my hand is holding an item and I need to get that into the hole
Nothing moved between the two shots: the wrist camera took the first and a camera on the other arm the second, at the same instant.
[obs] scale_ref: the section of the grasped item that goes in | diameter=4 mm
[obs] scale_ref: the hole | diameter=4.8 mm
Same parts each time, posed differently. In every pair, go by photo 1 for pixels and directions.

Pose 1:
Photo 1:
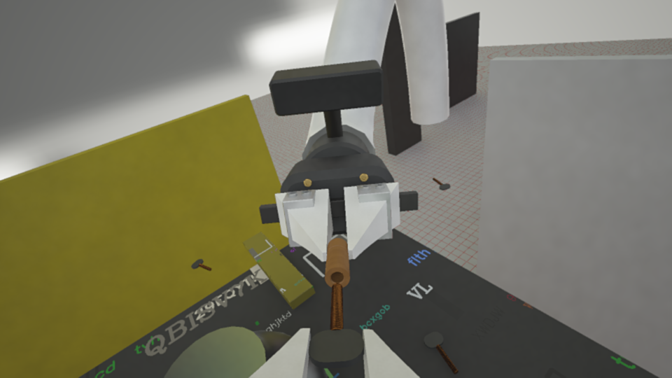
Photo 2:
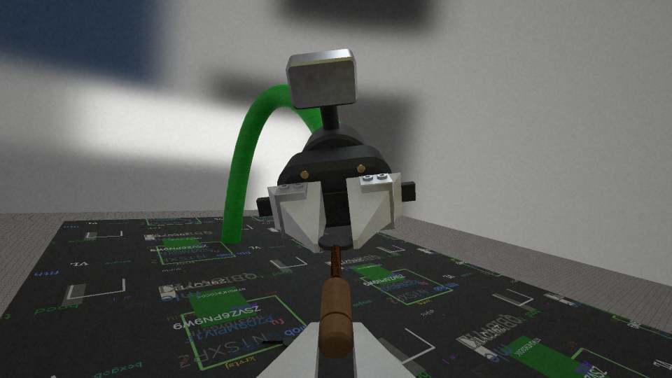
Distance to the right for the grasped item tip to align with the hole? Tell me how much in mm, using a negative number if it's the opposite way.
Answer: 0.0
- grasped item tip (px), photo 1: (337, 287)

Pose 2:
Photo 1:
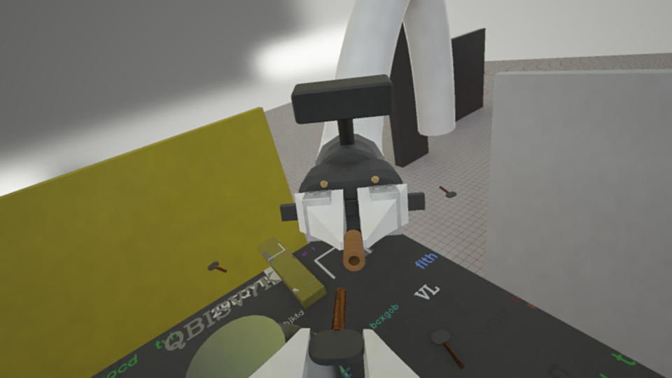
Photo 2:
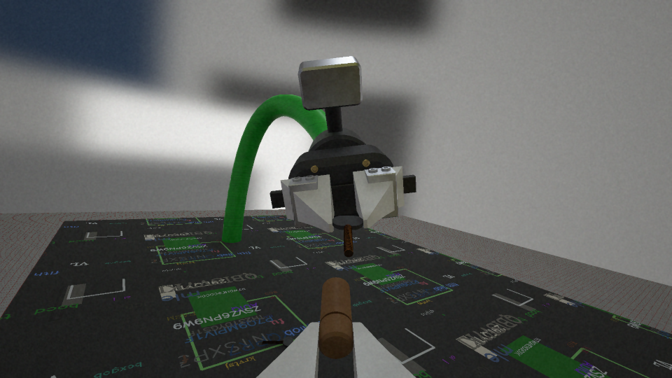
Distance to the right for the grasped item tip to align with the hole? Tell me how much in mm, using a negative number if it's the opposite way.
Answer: 5.2
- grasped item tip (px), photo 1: (341, 292)

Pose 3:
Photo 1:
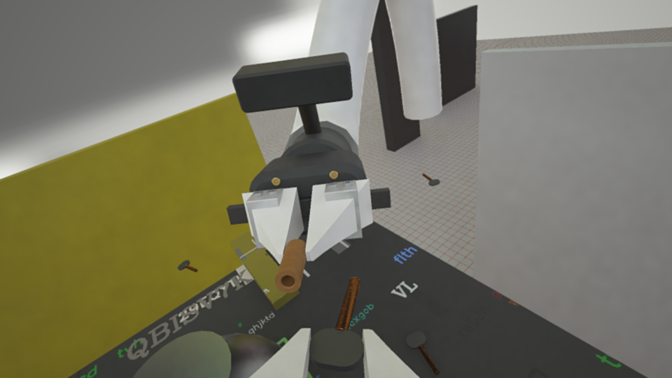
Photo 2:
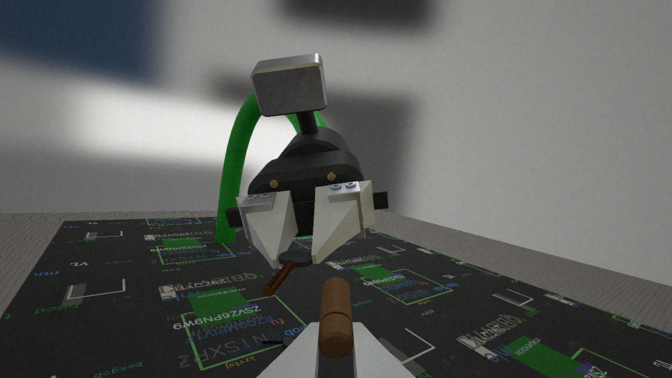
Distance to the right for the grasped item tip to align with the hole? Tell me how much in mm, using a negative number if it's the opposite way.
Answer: -23.6
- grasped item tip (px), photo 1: (355, 280)

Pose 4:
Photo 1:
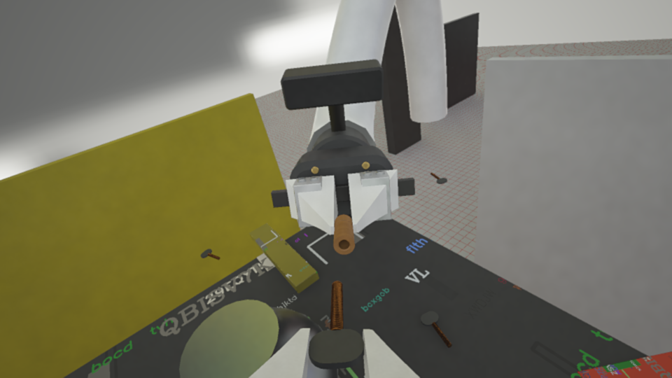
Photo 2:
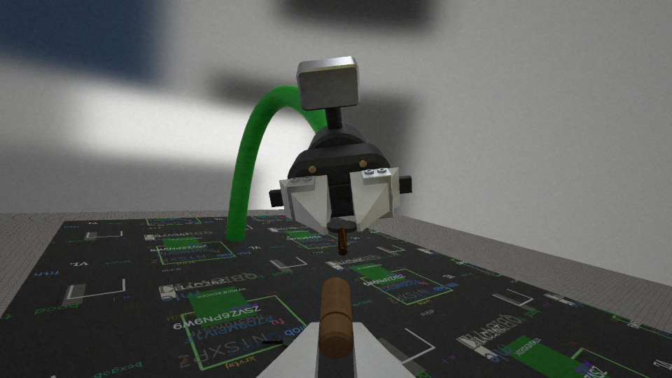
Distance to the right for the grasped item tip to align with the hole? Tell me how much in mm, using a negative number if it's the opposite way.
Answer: 2.8
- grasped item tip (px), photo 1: (337, 285)

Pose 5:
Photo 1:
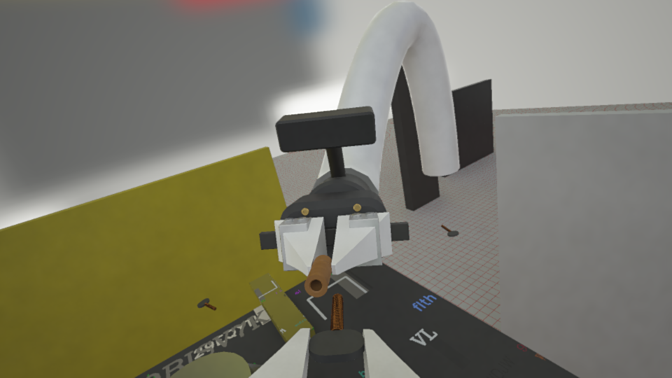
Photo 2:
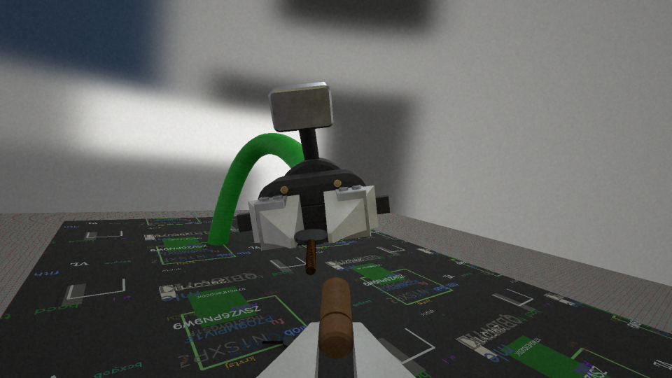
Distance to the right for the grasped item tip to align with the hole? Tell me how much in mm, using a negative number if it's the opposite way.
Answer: -9.1
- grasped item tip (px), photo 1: (337, 298)
